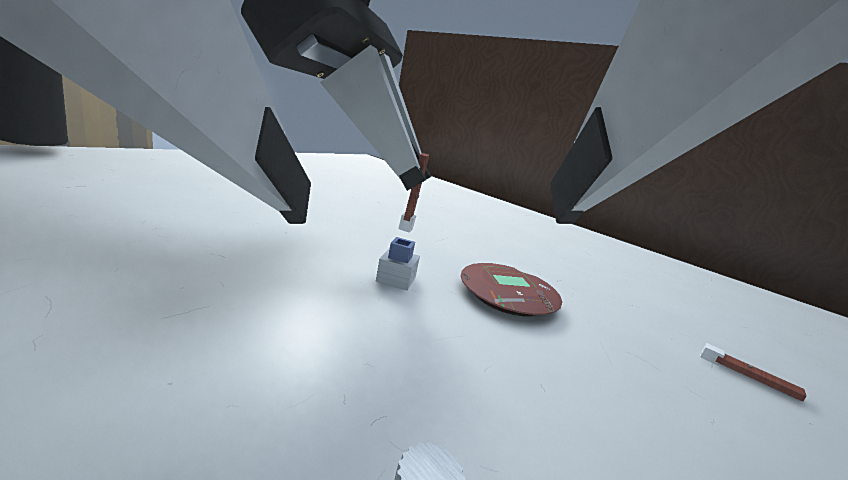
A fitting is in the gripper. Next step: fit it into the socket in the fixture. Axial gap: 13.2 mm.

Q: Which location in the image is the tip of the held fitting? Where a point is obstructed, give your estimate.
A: [405, 229]
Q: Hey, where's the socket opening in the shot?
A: [403, 242]
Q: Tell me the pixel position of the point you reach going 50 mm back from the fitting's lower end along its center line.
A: [421, 167]
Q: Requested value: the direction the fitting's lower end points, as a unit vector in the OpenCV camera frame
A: [-0.25, 0.90, 0.35]
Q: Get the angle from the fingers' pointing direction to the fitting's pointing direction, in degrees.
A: 45.1°
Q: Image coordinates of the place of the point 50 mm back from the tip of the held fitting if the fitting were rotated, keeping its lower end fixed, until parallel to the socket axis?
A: [417, 166]
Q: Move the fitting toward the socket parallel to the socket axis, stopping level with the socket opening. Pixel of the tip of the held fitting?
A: [402, 244]
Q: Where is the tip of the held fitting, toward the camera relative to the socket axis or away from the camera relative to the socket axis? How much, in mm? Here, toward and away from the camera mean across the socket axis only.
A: Hard to tell from this view: somewhere between 8.0 mm toward and 2.0 mm away. I'd look again from closer, or from another side.
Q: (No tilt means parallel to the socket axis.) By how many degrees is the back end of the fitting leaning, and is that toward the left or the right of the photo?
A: 3.5°, toward the right.
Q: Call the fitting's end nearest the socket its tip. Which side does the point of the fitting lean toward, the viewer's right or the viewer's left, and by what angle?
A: The viewer's left, 3.5°
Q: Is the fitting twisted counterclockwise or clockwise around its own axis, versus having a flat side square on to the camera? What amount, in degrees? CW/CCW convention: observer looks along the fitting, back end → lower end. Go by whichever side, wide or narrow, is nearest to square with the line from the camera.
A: Hard to tell from this view: probably between 35.0° clockwise and 3.0° counterclockwise. A closer look or another angle would help.
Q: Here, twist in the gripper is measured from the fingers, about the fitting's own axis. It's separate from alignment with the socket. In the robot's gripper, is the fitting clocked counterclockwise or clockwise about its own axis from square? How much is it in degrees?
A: Hard to tell from this view: probably between 34.0° clockwise and 4.0° counterclockwise. I'd look again from closer, or from another side.
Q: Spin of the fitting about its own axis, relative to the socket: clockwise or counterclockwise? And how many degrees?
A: Hard to tell from this view: somewhere between 12.0° clockwise and 26.0° counterclockwise. I'd look again from closer, or from another side.
